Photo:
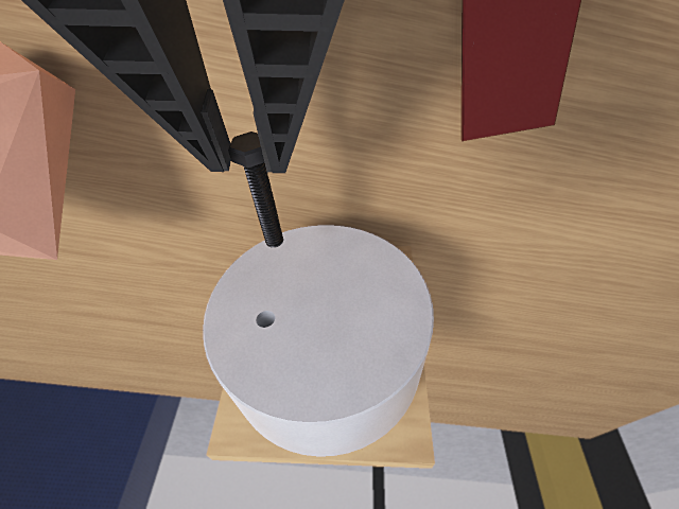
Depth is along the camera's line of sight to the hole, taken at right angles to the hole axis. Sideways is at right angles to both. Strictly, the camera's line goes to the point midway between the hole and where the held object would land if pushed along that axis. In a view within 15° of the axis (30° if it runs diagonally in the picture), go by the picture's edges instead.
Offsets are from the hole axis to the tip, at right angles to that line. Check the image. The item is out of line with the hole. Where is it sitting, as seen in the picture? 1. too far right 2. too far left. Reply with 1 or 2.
1
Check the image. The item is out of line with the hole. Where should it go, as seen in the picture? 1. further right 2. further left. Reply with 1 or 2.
2
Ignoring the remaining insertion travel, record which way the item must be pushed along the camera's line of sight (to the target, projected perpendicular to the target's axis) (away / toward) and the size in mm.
Toward, 13 mm
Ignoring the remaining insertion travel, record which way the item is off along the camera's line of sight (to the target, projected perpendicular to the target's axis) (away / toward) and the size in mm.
Away, 13 mm
